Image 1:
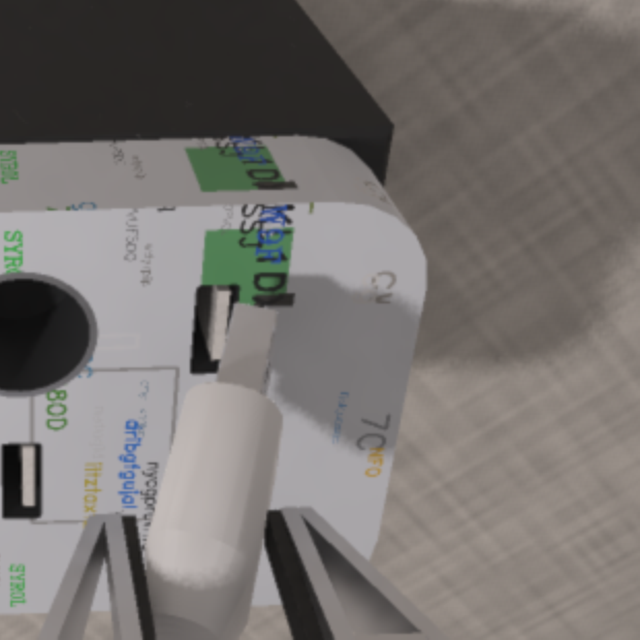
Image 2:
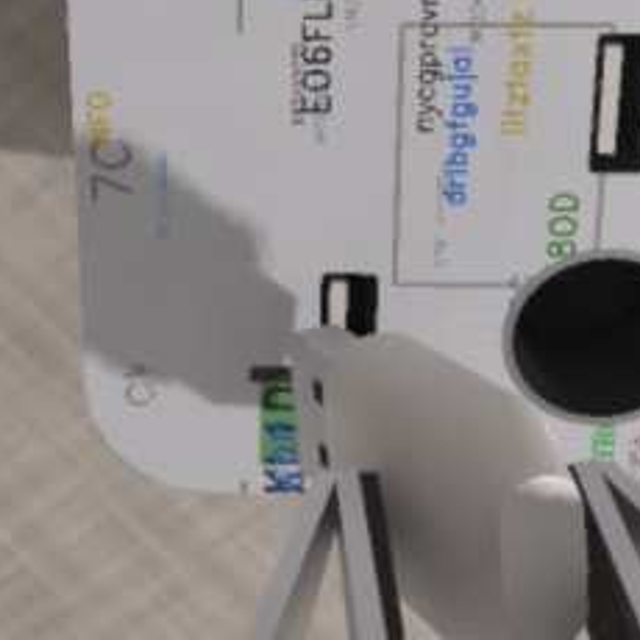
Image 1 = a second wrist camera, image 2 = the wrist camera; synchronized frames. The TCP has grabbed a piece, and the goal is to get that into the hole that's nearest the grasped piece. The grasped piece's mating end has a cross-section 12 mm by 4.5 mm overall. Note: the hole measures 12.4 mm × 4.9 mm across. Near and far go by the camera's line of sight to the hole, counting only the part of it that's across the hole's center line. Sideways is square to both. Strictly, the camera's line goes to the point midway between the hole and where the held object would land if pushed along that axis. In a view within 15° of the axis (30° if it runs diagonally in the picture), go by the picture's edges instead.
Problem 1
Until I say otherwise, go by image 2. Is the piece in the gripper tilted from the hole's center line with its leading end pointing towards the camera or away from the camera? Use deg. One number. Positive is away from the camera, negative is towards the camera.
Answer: 14
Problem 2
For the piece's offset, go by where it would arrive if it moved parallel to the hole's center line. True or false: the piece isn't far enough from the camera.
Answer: False
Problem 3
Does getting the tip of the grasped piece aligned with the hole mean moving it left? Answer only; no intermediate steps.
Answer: no
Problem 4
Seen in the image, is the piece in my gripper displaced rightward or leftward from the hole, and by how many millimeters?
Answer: Leftward, 3.1 mm
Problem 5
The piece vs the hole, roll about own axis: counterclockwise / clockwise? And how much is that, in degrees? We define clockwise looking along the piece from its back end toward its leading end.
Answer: 2° counterclockwise
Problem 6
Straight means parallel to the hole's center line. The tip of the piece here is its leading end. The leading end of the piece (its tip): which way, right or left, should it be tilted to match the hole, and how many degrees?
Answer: Right, 23°
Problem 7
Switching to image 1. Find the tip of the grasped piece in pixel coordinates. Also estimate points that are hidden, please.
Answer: (253, 340)
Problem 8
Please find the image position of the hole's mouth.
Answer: (214, 330)
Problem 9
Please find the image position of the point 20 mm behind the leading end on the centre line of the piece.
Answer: (216, 502)
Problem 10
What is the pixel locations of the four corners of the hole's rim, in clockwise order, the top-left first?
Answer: (196, 285), (240, 284), (231, 373), (189, 374)
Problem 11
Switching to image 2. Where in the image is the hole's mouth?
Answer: (348, 336)
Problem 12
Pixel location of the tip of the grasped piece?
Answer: (317, 396)
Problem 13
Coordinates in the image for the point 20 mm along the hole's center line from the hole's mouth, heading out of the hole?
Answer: (365, 483)
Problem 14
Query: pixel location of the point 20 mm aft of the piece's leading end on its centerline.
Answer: (432, 481)
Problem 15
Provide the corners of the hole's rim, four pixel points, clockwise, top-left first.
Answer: (320, 273), (378, 273), (375, 398), (319, 397)
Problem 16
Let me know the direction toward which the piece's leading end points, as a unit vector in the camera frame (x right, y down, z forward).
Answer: [-0.32, -0.04, 0.95]
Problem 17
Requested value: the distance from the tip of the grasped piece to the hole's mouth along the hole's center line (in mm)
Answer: 5.3
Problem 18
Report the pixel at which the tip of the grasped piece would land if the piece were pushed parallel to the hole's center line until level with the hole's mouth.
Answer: (314, 361)
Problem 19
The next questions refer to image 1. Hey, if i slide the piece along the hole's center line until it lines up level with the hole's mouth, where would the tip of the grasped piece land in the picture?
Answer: (241, 311)
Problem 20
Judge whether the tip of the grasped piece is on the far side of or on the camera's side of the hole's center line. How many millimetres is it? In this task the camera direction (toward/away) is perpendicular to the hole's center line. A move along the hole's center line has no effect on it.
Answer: 1.3 mm to the camera's side
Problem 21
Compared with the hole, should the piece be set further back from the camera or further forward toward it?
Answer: Further back
